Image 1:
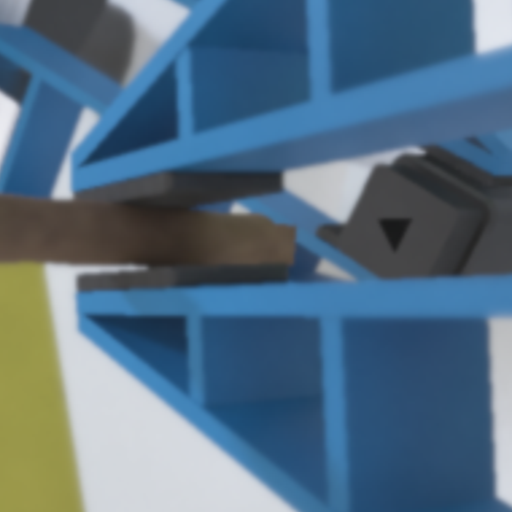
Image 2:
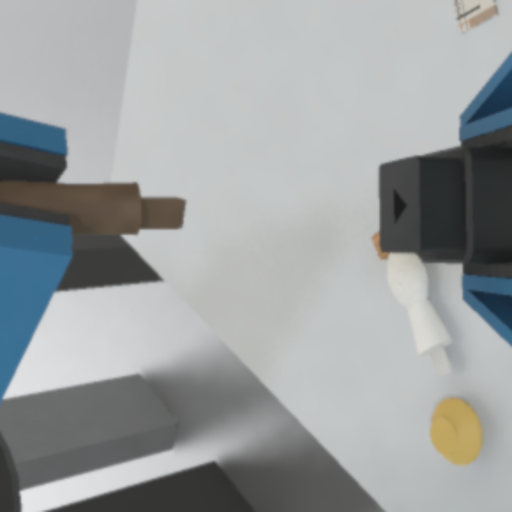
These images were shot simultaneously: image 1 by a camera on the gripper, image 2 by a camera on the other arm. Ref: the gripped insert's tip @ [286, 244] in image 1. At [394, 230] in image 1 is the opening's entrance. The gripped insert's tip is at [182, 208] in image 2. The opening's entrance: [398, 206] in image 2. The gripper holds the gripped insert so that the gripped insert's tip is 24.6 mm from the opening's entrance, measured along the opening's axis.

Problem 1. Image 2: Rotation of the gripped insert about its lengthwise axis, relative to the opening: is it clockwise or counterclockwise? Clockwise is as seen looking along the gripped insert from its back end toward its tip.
Counterclockwise
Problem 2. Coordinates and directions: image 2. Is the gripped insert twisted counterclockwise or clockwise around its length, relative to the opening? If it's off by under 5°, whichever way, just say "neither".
Counterclockwise
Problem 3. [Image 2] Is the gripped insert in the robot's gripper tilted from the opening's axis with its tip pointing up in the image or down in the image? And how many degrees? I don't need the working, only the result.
Up, 1°
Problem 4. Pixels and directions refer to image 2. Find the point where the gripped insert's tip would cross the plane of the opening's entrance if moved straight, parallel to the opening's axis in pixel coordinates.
[388, 209]
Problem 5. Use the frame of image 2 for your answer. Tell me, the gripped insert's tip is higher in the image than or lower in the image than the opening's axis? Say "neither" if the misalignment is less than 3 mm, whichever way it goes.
neither
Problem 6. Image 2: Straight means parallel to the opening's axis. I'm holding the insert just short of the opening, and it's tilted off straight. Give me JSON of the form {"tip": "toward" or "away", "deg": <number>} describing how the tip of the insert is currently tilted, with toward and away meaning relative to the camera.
{"tip": "away", "deg": 4}
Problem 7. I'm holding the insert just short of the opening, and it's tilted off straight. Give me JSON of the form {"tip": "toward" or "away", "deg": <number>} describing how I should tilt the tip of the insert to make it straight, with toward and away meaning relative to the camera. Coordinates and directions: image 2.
{"tip": "toward", "deg": 4}
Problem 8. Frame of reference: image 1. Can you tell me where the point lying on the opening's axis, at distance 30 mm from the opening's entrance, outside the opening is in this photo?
[229, 231]
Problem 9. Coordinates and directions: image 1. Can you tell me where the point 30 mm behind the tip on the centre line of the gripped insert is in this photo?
[46, 231]
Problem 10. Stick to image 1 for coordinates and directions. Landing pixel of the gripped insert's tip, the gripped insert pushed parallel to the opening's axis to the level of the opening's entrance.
[416, 241]
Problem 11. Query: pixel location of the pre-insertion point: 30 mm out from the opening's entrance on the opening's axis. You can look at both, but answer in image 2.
[131, 204]
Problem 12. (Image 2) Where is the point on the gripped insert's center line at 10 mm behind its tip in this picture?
[80, 209]
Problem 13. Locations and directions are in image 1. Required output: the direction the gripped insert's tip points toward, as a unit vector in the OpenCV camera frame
[0.72, 0.02, 0.69]
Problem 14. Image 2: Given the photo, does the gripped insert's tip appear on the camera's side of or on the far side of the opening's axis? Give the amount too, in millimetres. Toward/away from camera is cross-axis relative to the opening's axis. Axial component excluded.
Far side, 3.0 mm
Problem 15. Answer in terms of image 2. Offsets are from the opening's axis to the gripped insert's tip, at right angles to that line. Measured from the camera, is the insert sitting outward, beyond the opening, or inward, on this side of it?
Outward
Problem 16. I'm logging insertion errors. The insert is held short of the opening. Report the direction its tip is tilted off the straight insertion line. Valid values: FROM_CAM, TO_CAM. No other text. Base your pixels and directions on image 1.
TO_CAM
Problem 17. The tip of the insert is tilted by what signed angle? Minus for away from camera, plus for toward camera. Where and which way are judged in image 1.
+3°
